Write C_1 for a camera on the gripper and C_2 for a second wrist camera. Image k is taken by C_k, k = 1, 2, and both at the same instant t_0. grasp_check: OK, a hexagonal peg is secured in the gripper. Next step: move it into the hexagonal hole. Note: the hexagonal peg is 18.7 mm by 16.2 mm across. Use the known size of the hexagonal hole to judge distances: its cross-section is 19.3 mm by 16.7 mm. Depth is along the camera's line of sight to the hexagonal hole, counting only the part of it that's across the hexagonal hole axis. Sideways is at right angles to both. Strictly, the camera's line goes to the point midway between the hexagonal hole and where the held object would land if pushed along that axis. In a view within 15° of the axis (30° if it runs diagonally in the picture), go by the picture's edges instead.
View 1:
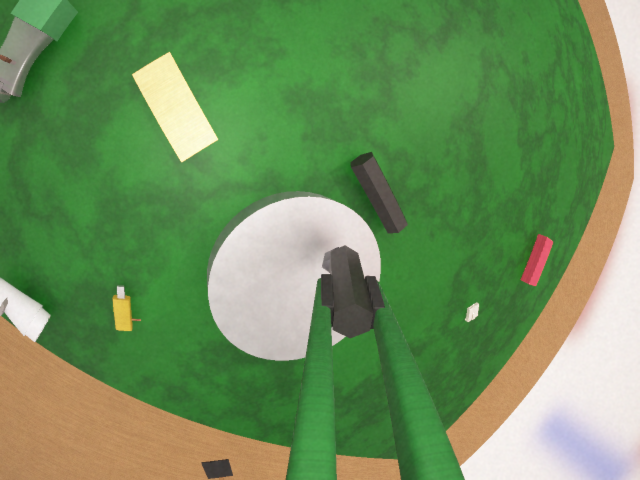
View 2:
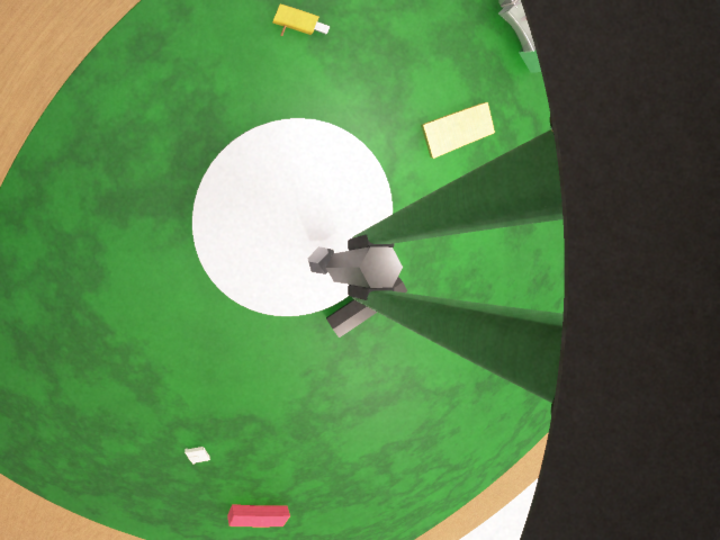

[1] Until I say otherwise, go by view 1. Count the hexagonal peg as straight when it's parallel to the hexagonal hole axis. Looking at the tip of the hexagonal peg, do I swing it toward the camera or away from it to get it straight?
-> Toward

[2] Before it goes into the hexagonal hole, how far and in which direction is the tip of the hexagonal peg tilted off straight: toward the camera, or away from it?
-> 15° away from the camera

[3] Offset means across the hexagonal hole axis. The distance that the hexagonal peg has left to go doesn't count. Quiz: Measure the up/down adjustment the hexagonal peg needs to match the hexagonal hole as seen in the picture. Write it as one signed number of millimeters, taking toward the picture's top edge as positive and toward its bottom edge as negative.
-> -4.2 mm

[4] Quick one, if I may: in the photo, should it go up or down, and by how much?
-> Down, 4.2 mm

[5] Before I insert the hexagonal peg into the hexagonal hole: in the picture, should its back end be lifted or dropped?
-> Lifted

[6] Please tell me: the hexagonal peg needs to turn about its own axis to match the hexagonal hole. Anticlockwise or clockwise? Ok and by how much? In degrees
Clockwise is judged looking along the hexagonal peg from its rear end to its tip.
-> Clockwise, 11 degrees

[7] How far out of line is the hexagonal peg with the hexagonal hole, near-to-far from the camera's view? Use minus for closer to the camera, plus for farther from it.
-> -6.0 mm

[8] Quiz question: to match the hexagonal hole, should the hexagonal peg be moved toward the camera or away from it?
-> Away from it

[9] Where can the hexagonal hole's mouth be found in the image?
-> (334, 260)

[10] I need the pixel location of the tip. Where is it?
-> (343, 259)

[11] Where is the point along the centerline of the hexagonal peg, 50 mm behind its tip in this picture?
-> (350, 309)

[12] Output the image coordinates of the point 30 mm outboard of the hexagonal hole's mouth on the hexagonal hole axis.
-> (357, 280)

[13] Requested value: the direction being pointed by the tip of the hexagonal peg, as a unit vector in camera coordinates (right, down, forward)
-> [0.02, -0.38, 0.92]

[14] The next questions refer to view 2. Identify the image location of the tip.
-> (341, 267)

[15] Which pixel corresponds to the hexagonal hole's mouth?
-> (322, 260)

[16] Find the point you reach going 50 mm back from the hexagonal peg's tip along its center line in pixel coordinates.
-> (373, 267)

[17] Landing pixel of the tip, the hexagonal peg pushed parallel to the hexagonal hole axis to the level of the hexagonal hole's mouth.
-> (333, 258)

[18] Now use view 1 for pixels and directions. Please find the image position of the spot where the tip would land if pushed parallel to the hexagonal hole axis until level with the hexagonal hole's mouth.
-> (333, 250)
